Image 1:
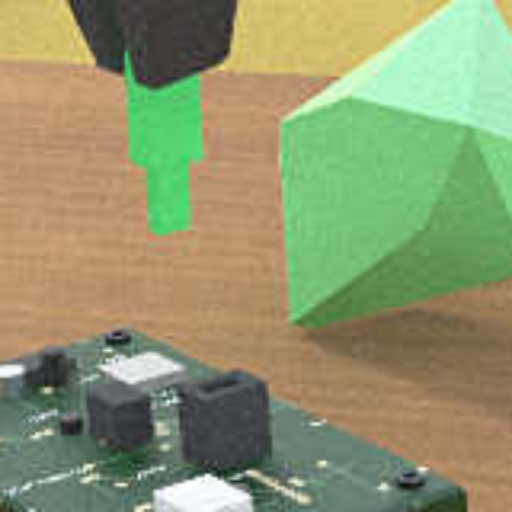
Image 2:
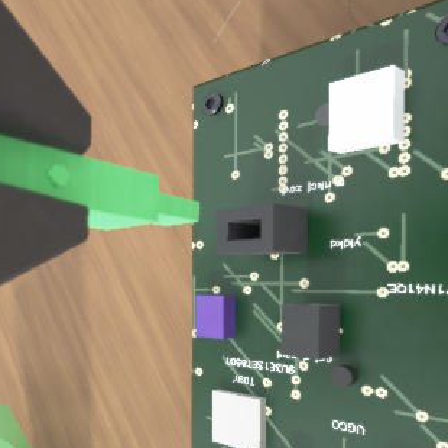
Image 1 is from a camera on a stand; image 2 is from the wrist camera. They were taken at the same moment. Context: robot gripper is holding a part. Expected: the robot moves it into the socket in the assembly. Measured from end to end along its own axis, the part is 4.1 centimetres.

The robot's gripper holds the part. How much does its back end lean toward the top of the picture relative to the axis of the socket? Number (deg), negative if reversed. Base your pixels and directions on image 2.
4
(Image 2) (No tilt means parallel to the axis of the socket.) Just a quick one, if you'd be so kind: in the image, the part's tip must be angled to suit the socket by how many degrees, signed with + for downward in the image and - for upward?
-4°
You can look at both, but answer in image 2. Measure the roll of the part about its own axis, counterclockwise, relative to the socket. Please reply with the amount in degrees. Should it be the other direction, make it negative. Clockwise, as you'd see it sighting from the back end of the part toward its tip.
1
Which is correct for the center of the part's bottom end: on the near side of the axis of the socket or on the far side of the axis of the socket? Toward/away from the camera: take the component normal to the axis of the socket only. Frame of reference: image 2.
Near side
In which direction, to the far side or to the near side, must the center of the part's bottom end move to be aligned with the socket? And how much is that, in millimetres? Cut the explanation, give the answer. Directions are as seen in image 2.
Far side, 6.2 mm
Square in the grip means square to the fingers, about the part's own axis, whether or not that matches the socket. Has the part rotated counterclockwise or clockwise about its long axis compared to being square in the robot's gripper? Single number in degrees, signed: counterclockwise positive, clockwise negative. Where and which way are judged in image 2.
0
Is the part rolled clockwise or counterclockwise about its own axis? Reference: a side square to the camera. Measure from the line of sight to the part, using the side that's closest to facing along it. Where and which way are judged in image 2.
Counterclockwise
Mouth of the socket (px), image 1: (221, 384)
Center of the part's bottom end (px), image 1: (170, 229)
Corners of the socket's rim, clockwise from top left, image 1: (197, 386), (233, 375), (245, 381), (209, 392)
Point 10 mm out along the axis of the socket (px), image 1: (216, 318)
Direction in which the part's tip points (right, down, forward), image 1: [-0.01, 0.94, 0.35]
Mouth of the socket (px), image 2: (243, 229)
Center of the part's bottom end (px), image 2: (183, 214)
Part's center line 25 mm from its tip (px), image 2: (37, 184)
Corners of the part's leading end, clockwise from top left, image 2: (167, 207), (200, 202), (199, 221), (167, 226)
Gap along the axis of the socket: 24.7 mm
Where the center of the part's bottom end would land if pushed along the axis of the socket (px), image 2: (280, 224)
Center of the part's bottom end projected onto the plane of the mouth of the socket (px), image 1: (184, 396)
